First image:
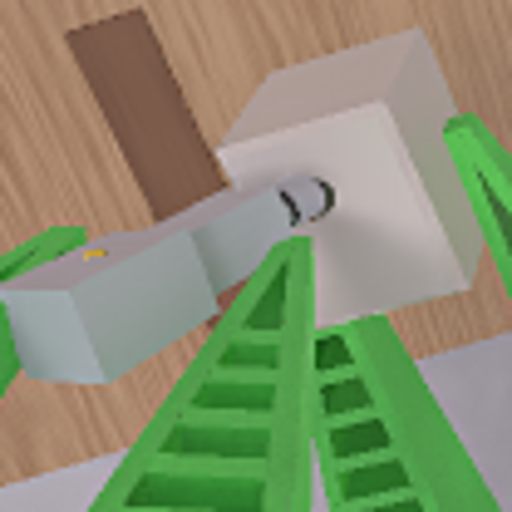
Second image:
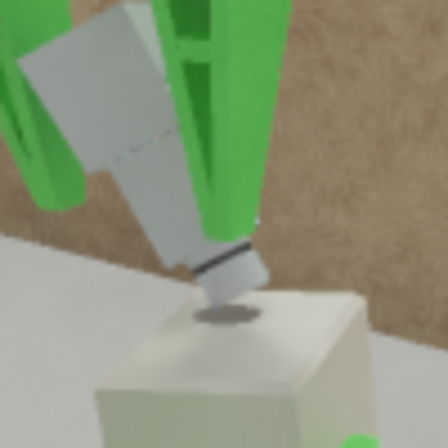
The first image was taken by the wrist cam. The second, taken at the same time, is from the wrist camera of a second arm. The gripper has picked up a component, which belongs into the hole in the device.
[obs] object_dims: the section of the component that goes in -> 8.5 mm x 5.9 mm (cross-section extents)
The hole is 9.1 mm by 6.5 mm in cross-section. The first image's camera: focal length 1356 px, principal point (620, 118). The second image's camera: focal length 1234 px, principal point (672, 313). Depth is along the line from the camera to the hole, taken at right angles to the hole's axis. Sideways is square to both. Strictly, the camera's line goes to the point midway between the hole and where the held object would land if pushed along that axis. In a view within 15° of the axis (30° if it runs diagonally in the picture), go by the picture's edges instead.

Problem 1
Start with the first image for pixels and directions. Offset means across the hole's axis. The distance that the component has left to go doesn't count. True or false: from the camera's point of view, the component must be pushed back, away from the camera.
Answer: True
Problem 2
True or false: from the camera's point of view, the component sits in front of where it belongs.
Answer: True
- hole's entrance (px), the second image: (227, 314)
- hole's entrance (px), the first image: (302, 200)
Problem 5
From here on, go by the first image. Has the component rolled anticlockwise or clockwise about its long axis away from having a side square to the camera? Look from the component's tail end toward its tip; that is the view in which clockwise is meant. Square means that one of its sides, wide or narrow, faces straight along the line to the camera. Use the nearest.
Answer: clockwise
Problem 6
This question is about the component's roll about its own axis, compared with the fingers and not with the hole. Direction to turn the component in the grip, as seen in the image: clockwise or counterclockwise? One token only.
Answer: clockwise
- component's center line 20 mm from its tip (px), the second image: (163, 156)
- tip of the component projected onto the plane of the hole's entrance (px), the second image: (244, 309)
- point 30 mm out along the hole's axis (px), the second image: (196, 85)
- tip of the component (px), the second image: (242, 295)
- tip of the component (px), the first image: (303, 194)
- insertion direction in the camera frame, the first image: [0.06, -0.44, 0.90]
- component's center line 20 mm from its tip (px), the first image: (177, 263)
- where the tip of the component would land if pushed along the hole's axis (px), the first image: (307, 186)
